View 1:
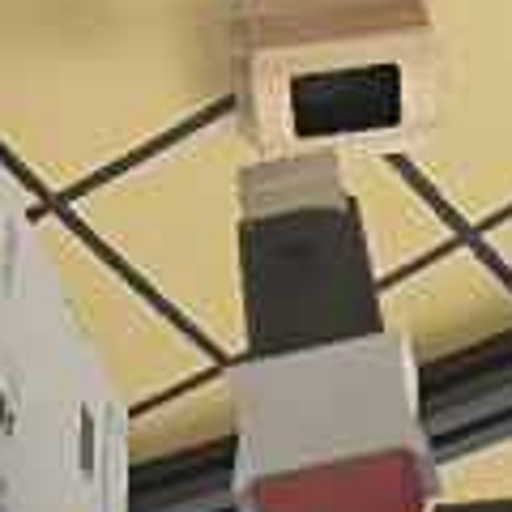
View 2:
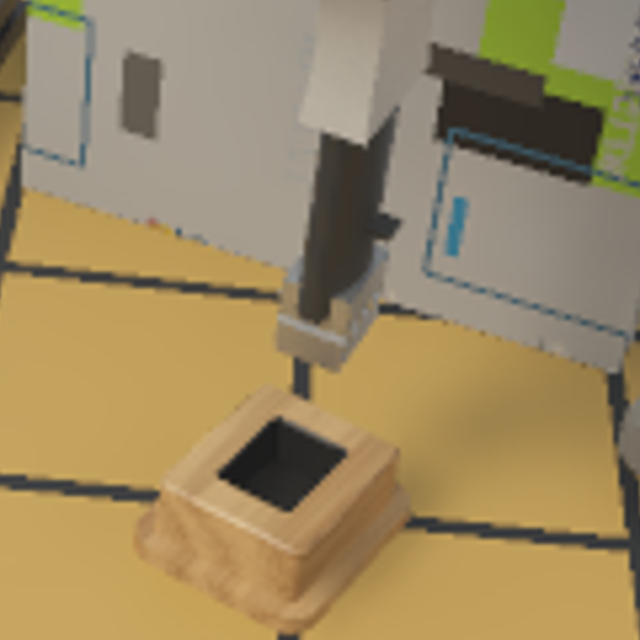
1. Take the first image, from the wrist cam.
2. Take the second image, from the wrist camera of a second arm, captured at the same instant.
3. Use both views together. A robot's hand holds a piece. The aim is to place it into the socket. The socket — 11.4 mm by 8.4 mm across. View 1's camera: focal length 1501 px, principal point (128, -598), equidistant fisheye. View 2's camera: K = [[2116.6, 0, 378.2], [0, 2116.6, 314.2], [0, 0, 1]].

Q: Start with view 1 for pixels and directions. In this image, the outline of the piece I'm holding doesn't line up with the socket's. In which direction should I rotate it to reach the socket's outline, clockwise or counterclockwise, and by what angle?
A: Clockwise, 8°.

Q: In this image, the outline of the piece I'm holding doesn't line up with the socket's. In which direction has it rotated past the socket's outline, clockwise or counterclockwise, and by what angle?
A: Counterclockwise, 8°.

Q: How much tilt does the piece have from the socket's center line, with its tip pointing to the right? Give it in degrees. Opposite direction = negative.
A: -1

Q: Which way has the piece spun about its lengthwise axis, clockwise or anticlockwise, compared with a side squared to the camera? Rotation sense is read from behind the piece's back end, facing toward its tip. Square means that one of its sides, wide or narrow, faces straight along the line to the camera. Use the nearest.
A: anticlockwise

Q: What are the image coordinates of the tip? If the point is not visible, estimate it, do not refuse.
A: (292, 181)

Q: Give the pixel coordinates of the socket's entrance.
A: (346, 101)

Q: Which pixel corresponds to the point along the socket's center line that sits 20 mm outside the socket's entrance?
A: (369, 217)

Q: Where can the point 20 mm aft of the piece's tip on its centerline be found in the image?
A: (311, 310)

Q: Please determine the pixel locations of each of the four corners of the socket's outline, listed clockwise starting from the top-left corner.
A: (290, 77), (397, 63), (400, 124), (296, 138)

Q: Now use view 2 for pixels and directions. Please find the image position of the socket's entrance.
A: (283, 463)

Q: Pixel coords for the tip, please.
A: (325, 335)

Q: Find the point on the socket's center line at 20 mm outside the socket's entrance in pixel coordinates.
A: (306, 304)

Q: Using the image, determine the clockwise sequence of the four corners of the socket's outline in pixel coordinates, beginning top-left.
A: (215, 475), (277, 416), (348, 451), (288, 512)

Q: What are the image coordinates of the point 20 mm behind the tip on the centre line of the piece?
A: (352, 168)

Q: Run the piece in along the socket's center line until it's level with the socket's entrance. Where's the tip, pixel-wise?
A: (311, 424)

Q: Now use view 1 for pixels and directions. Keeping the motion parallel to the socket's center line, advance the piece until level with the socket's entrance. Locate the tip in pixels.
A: (283, 116)

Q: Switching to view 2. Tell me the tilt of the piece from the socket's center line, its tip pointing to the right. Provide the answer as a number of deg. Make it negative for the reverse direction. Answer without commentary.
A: 0

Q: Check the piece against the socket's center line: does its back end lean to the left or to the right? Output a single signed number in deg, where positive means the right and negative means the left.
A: 0

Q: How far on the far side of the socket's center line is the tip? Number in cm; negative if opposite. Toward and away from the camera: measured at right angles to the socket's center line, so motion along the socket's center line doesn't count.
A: 0.7

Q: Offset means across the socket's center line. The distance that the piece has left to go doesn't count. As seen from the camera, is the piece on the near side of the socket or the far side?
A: far
